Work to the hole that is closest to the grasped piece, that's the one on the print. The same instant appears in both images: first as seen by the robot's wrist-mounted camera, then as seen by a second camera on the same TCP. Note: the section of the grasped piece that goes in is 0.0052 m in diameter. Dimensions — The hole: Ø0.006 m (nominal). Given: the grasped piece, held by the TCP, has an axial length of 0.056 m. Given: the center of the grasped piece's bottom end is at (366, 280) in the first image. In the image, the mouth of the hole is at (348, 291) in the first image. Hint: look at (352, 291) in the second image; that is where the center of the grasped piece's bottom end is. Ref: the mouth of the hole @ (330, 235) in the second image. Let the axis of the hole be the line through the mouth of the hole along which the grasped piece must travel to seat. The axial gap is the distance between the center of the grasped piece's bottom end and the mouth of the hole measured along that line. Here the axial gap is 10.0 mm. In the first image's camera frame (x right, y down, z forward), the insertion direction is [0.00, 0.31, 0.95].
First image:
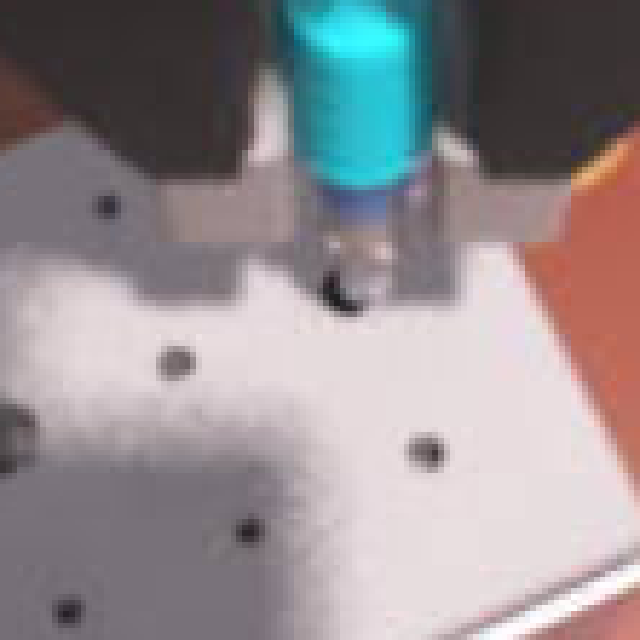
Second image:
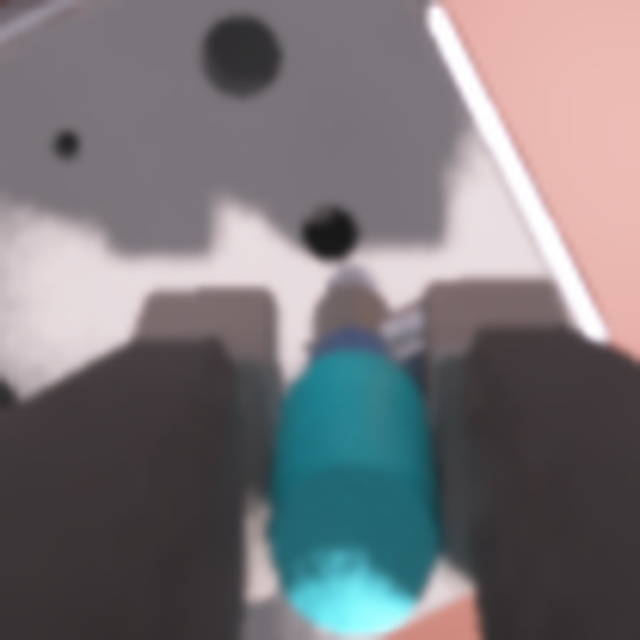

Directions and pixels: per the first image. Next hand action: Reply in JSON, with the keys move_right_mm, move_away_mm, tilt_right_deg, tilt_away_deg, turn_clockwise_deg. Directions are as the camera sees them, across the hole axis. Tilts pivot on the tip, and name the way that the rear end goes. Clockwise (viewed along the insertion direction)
{"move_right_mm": -1.9, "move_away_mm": 2.8, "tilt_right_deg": 0, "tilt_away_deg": 0, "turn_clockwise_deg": 0}
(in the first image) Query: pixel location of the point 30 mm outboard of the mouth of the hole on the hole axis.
(341, 171)
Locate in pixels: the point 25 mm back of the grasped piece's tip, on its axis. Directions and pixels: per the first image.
(363, 174)
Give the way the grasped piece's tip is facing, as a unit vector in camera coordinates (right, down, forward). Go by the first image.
[0.00, 0.31, 0.95]
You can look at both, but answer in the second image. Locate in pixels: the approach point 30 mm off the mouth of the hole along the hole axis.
(326, 329)
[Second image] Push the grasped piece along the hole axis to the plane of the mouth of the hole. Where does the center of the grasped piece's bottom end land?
(352, 262)
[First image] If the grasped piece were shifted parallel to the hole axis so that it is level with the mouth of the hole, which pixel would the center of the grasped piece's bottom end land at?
(367, 315)
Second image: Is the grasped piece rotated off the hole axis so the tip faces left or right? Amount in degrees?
0°
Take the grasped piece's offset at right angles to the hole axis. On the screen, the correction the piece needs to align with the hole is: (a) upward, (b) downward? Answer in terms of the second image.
(a) upward
